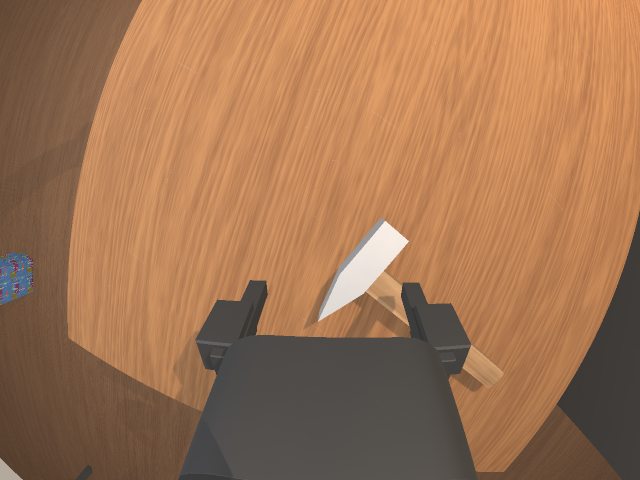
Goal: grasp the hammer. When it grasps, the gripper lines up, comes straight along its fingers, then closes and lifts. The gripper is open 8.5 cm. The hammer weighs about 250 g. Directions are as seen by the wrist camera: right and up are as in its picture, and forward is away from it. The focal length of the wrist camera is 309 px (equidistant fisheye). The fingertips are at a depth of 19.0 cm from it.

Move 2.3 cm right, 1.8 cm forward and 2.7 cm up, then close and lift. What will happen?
It's held firmly, and lifts cleanly.

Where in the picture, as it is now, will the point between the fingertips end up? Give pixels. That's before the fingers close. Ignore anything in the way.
(366, 244)

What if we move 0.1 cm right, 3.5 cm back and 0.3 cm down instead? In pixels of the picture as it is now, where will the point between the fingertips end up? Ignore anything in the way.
(338, 305)
